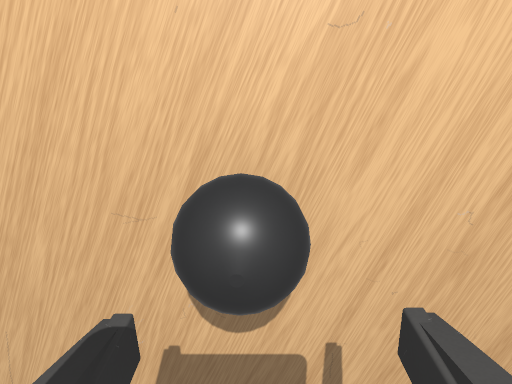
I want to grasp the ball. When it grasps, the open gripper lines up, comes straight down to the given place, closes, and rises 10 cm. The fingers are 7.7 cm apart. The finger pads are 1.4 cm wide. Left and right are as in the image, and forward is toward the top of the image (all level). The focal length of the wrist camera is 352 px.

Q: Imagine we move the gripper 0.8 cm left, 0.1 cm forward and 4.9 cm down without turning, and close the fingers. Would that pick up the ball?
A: Yes.

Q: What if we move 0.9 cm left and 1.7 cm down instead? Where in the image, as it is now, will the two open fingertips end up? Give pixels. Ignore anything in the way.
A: (128, 301) and (355, 296)

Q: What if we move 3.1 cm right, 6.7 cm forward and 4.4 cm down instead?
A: (247, 94) and (468, 86)

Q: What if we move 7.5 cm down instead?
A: (187, 229) and (342, 225)

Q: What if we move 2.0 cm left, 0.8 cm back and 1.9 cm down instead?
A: (102, 315) and (319, 311)

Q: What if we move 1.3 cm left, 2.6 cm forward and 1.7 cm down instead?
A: (104, 231) and (346, 225)

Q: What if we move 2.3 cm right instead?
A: (214, 336) and (478, 331)

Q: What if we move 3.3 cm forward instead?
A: (124, 236) and (415, 229)
